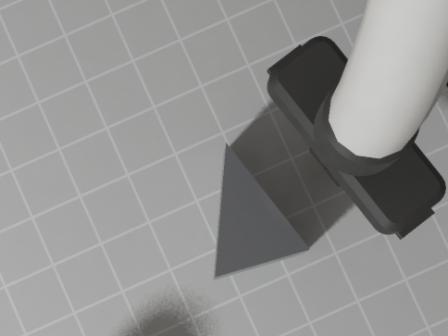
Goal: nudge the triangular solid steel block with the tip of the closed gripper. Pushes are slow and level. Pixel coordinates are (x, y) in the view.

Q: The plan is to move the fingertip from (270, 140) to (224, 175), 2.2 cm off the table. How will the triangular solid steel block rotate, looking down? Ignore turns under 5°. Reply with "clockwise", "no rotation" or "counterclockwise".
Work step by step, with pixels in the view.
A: In the view, it goes mostly left.
The center of mass is at (248, 225).
The push's line passes above the center of mass.
Pushing left, above the center of mass, turns it counterclockwise.
Answer: counterclockwise
